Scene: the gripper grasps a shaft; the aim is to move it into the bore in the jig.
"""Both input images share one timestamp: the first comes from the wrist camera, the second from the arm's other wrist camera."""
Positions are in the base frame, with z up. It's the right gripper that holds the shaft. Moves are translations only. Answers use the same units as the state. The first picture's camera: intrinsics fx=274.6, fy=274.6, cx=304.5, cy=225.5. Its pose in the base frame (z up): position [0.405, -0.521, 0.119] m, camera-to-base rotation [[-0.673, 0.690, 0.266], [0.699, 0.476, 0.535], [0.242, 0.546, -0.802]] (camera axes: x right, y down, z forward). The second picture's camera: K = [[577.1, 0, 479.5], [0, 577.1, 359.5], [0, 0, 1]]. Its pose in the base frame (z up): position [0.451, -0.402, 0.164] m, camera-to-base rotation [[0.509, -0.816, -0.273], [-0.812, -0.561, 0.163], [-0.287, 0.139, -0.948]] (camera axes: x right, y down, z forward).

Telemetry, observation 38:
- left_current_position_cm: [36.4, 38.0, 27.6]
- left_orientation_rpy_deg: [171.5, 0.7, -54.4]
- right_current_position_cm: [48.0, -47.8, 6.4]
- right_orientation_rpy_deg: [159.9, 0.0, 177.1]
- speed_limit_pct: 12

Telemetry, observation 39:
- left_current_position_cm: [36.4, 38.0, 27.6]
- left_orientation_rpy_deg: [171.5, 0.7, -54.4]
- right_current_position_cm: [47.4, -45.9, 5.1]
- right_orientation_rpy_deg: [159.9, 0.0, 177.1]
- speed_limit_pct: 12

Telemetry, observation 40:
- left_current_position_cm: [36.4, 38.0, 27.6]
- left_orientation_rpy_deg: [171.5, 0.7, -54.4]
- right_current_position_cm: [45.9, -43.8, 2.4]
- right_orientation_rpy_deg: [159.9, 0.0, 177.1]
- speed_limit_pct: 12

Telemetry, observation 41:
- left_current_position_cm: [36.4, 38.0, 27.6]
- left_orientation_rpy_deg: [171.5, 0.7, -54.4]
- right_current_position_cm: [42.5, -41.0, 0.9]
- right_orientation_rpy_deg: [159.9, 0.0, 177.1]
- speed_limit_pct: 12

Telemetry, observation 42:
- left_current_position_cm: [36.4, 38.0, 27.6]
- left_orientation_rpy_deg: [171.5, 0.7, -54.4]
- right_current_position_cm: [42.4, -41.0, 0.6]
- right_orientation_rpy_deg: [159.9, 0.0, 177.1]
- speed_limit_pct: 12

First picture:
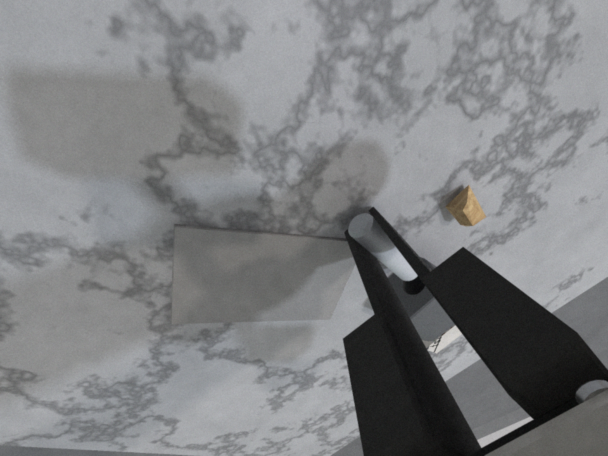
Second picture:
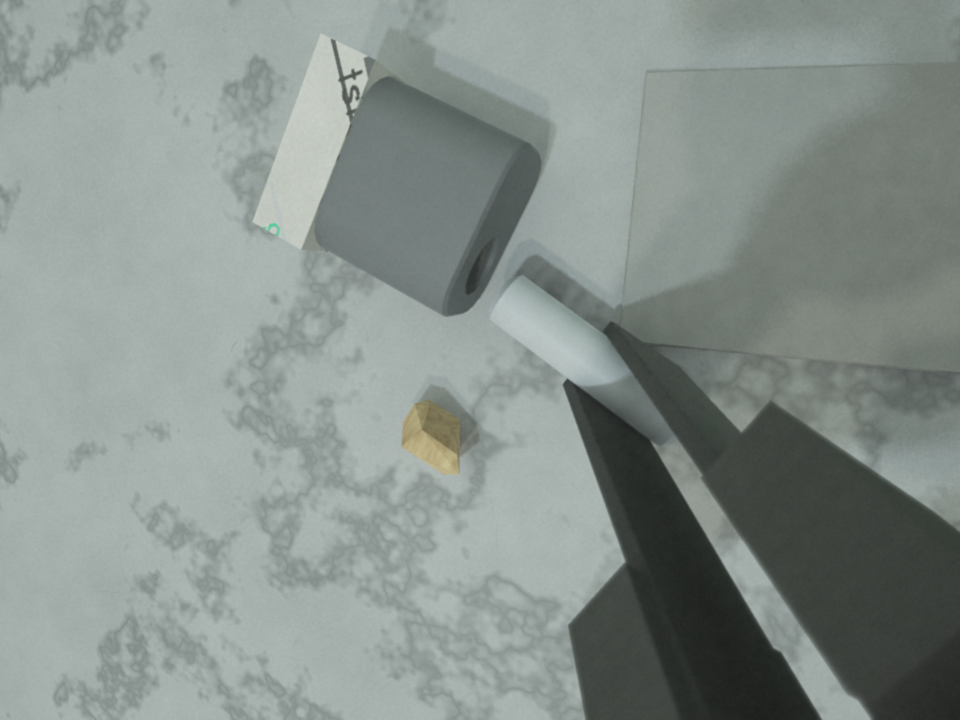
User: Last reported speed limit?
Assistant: 12%
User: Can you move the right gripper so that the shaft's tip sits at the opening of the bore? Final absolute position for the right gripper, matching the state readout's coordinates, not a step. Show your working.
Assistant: Now at [42.4, -41.0, 0.6]
Move by [0.4, 0.8, 0.2]
x: 42.4 + 0.4 = 42.8
y: -41.0 + 0.8 = -40.2
z: 0.6 + 0.2 = 0.8
Answer: [42.8, -40.2, 0.8]
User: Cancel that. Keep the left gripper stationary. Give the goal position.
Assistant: [36.4, 38.0, 27.6]
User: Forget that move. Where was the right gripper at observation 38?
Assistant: [48.0, -47.8, 6.4]
